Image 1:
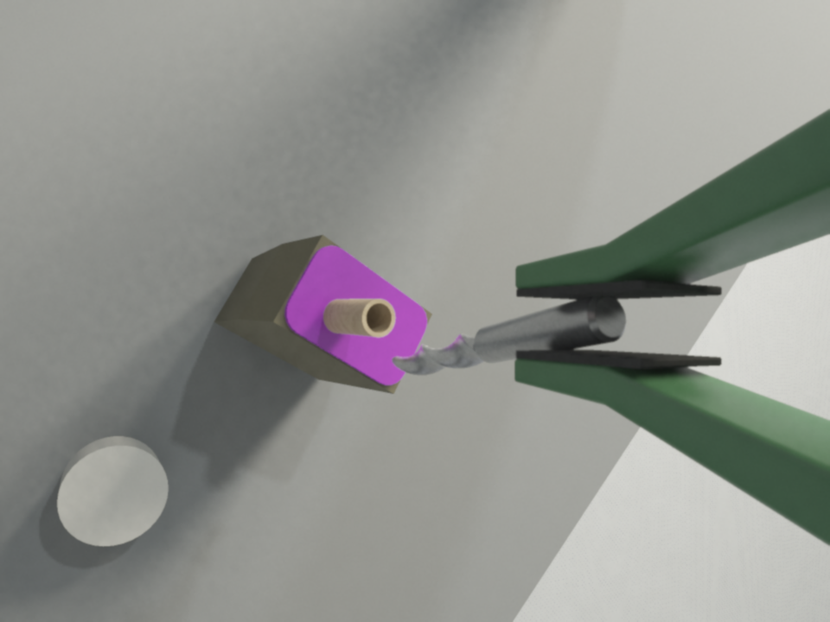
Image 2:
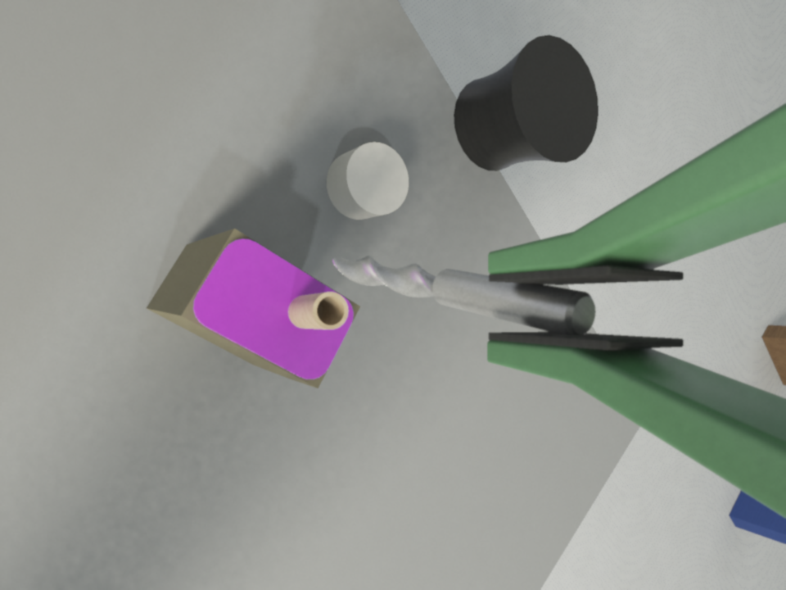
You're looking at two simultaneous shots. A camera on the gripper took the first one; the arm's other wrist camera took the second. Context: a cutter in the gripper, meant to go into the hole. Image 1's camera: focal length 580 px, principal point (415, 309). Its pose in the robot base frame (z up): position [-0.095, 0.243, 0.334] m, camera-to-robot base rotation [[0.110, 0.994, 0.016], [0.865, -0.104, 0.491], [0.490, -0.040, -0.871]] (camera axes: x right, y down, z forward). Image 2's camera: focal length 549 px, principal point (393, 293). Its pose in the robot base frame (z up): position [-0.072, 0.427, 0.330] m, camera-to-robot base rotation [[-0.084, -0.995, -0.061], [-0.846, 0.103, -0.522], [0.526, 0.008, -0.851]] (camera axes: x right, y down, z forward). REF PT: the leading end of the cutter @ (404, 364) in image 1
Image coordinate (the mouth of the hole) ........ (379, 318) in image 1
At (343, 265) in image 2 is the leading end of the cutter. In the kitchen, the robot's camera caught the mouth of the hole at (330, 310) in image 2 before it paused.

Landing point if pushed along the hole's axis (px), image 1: (380, 360)

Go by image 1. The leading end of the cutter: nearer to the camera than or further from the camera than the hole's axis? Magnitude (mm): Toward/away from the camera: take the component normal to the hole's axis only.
2.6 mm further

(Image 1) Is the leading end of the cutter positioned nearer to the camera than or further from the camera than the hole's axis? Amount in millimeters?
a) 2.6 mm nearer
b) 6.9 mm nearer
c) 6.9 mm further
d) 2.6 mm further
d
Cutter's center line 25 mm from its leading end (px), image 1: (436, 356)

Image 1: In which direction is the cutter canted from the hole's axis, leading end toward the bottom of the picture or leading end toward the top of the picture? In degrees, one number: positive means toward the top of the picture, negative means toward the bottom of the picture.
-10

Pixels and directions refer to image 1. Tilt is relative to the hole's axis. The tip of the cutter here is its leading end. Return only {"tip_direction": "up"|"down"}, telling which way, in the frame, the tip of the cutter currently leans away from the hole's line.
{"tip_direction": "down"}
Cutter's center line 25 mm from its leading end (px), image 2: (383, 273)
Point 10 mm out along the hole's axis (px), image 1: (393, 318)
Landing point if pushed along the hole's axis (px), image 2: (328, 269)
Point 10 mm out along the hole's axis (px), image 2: (340, 310)

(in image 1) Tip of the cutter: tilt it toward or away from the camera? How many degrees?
Toward, 10°

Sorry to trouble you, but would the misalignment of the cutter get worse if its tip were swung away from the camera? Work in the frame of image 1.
Yes

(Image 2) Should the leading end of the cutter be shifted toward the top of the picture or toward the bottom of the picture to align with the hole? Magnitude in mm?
15.9 mm down

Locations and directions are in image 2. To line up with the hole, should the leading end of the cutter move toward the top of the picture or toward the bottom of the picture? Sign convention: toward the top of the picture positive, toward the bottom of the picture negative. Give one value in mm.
-15.9
